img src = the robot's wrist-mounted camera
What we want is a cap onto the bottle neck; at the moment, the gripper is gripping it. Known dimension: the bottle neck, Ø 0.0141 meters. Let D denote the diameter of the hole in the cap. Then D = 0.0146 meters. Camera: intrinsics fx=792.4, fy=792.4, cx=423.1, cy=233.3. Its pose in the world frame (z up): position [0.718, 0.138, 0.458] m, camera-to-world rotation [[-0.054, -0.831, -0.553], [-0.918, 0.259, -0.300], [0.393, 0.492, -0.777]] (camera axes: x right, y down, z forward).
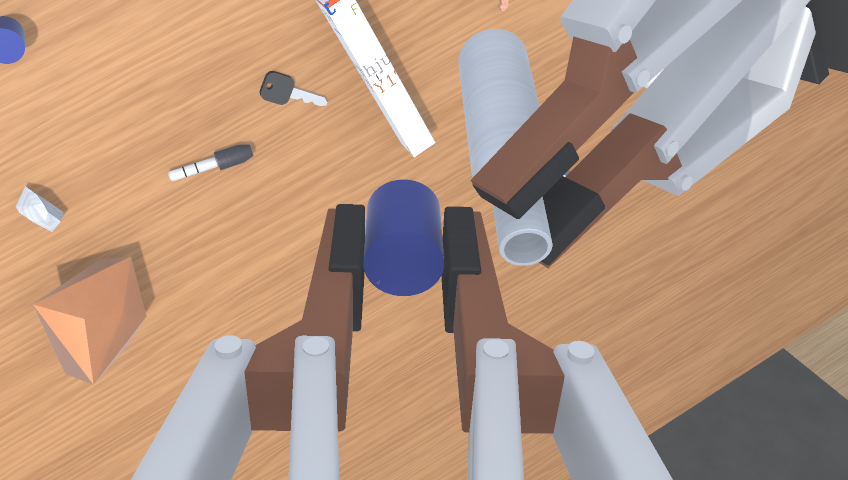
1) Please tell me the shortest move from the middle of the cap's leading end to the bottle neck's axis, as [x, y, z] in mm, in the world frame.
[-18.1, -30.3, 8.2]
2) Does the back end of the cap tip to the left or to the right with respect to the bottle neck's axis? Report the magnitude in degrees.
right, 1°
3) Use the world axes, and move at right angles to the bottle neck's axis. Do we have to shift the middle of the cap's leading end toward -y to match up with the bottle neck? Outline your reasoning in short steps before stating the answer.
Move to the right ≈ 29.9 mm, along [0.06, -0.92, 0.38]
Move away from the viewer ≈ 20.5 mm, along [-0.98, -0.13, -0.16]
y: 29.9 × -0.92 + 20.5 × -0.13 = -30.2 mm
So: yes
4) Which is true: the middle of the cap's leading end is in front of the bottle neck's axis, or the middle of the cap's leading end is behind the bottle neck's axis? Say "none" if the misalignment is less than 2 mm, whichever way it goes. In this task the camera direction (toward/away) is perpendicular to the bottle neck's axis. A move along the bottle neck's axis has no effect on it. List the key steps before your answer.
Leading end at (403, 210), bottle neck at (525, 248)
Gap along the axis ≈ 2.2 mm
Pushed straight on, it lands at (403, 204)
Its miss has a component of 56.7 px toward the viewer
Scale that way ≈ 2.77 px/mm
Offset = 56.7 / 2.77 = 20.5 mm
So: in front
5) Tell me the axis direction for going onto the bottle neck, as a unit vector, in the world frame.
[0.20, -0.36, -0.91]
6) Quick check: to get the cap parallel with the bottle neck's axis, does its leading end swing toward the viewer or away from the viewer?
toward
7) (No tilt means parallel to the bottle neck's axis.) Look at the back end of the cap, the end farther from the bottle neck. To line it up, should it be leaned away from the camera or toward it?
Away
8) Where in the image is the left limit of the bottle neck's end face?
(499, 251)
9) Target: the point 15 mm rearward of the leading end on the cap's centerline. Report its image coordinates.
(403, 245)
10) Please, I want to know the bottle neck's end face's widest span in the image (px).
53 px
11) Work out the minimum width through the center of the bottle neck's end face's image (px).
36 px
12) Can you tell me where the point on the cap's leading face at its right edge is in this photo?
(440, 206)
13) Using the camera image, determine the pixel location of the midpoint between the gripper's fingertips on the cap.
(403, 236)
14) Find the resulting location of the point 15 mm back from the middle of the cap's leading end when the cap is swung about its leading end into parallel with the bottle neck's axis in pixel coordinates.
(404, 254)
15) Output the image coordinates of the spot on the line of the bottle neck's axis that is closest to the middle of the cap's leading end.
(527, 254)
